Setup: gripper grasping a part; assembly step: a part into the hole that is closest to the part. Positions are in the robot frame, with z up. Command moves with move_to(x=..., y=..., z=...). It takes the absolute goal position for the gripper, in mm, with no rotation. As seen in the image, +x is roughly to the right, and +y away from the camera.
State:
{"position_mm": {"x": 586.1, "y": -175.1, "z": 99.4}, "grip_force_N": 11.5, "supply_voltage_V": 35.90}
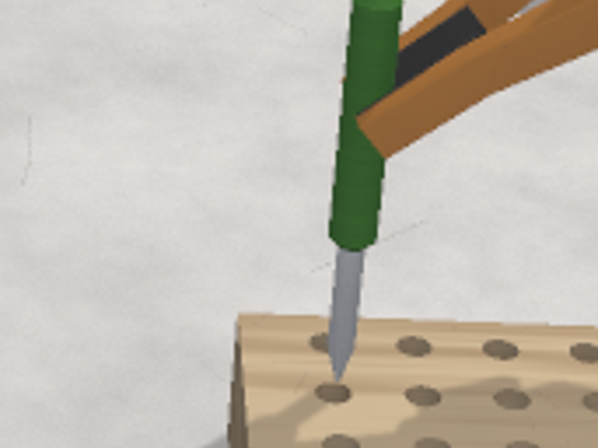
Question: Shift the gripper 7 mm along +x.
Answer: move_to(x=593.1, y=-175.1, z=99.4)
